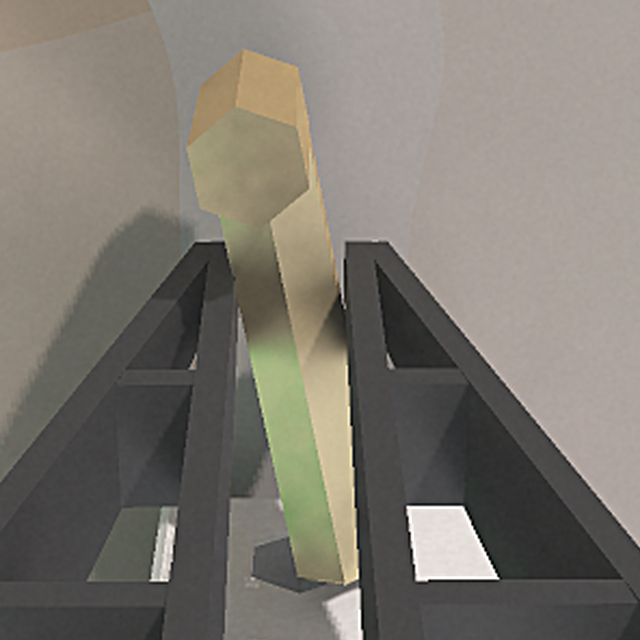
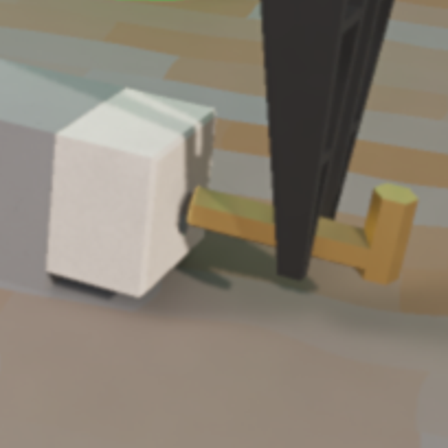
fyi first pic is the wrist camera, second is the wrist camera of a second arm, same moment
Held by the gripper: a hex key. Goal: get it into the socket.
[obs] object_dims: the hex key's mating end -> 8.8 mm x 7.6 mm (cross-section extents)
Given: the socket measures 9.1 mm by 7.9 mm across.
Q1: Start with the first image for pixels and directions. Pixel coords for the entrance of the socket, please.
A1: (300, 558)
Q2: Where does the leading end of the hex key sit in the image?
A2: (345, 561)
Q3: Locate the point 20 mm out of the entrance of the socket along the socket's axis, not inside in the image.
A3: (299, 345)
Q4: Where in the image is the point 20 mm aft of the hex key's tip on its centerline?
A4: (298, 336)
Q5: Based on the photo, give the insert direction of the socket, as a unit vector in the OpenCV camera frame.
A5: [0.00, 0.91, 0.42]
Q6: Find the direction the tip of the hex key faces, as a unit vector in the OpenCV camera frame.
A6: [0.19, 0.93, 0.33]
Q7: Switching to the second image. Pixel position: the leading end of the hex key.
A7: (192, 205)
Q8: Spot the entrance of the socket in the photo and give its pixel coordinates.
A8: (186, 214)
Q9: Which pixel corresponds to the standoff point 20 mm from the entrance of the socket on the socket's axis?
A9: (281, 238)
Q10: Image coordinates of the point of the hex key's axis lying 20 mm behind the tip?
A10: (291, 231)
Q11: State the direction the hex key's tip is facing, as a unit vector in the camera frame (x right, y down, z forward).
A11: [-0.96, -0.23, 0.17]
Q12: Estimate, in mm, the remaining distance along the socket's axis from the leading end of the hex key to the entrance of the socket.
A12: 2 mm
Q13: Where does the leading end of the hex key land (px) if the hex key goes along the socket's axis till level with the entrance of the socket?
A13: (181, 202)
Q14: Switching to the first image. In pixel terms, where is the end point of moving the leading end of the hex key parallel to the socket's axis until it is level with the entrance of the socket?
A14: (344, 585)
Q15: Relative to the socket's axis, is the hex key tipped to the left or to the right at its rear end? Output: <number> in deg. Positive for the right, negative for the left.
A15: -11
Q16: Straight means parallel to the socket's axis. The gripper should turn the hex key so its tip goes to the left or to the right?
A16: So the tip goes to the left.
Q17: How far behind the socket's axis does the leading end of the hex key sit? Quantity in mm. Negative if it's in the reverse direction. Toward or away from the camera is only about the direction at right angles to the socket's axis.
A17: -4
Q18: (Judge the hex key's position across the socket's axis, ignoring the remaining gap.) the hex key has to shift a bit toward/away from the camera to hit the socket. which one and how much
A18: away, 4 mm
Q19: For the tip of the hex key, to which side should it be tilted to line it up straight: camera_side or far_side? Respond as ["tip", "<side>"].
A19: ["tip", "far_side"]
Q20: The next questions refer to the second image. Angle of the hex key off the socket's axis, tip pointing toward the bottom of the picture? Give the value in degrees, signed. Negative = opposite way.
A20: 0
